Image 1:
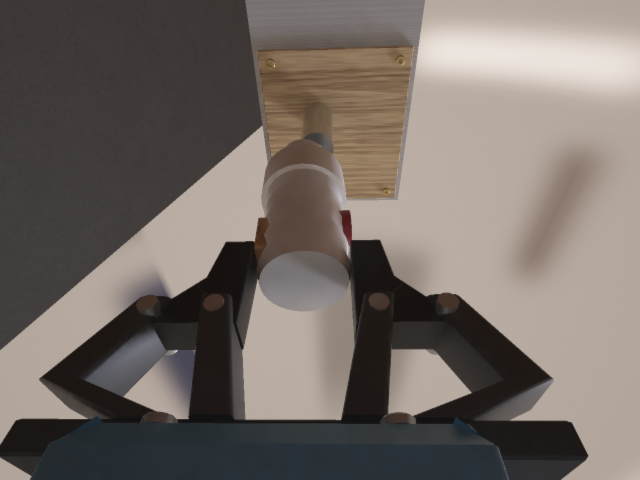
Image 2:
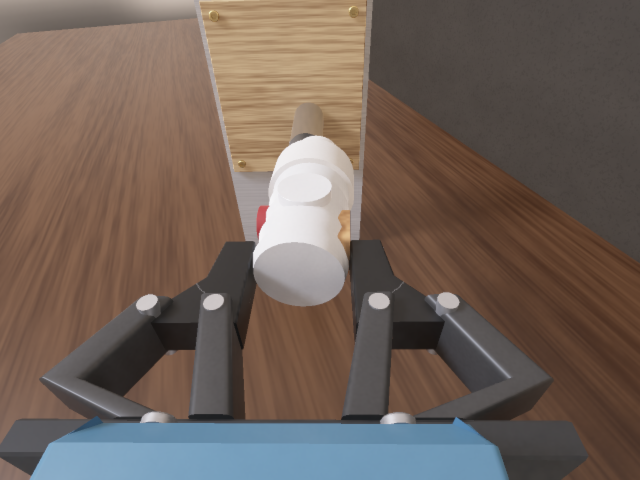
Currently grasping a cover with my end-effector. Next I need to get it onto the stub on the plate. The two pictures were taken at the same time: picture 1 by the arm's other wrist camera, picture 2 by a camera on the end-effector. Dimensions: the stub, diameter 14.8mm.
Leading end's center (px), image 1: (303, 160)
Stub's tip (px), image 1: (316, 148)
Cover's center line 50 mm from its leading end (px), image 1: (304, 240)
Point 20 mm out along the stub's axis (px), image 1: (315, 172)
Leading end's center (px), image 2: (317, 157)
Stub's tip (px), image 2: (305, 149)
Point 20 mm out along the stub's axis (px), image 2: (303, 172)
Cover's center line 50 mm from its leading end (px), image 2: (305, 234)
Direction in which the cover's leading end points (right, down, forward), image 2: [0.07, -0.64, 0.77]
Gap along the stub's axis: 0.0089 m
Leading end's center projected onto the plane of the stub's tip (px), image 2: (317, 147)
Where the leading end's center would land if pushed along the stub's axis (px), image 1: (304, 150)
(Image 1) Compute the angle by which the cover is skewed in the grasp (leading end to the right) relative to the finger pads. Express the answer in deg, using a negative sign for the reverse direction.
-3
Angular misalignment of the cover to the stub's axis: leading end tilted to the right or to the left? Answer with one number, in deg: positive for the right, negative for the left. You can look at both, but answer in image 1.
-3
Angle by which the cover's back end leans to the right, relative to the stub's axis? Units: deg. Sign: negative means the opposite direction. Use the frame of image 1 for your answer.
3
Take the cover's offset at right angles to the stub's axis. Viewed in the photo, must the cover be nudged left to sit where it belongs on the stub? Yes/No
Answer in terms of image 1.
No
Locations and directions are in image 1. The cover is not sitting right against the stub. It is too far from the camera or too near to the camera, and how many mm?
Too far from the camera, by 1.2 mm.
